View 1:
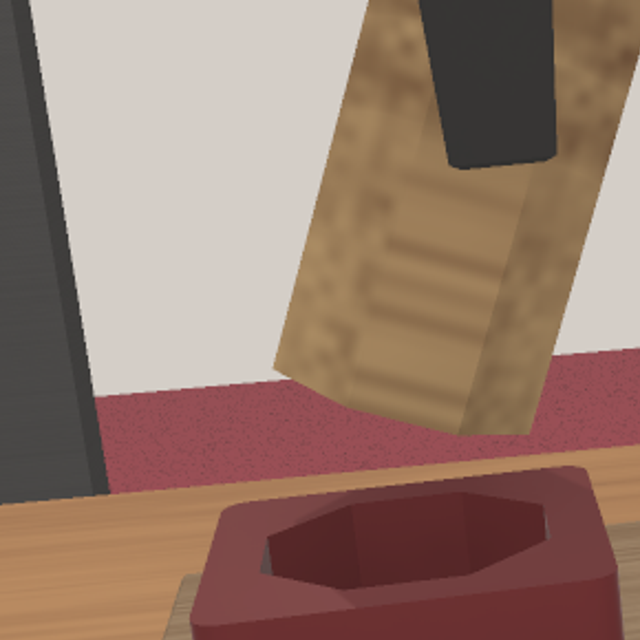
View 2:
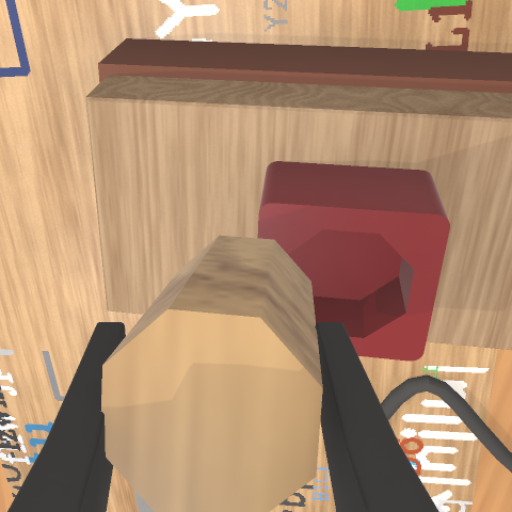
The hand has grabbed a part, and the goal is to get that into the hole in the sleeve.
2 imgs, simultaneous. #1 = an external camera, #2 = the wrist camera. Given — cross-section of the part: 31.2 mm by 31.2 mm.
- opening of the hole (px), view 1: x=406, y=537
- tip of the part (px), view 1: x=402, y=389
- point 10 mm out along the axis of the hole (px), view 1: x=396, y=452
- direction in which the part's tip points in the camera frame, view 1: [-0.30, 0.93, 0.20]
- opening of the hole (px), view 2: x=344, y=286
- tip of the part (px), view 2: x=242, y=302
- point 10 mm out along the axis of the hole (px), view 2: x=346, y=311
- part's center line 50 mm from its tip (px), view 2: x=216, y=391
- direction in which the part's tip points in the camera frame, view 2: [0.13, -0.11, 0.99]
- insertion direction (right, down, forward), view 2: [0.15, -0.46, 0.87]
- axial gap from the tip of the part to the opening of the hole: 11.4 mm
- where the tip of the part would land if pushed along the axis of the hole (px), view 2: x=247, y=274
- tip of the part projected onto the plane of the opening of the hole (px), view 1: x=413, y=477

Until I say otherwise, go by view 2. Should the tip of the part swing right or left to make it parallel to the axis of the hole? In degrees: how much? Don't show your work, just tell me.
right, 1 deg

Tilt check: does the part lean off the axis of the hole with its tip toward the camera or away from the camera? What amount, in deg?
away, 21 deg

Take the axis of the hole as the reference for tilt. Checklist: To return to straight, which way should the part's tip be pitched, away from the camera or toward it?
The tip should be pitched 21° toward the camera.

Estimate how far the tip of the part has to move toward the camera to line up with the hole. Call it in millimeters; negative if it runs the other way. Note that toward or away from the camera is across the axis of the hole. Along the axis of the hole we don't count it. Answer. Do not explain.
-1.4

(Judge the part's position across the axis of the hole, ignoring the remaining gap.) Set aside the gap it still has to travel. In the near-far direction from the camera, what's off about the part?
It's too near the camera.

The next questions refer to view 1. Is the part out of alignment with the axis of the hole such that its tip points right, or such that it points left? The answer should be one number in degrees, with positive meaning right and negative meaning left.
-21
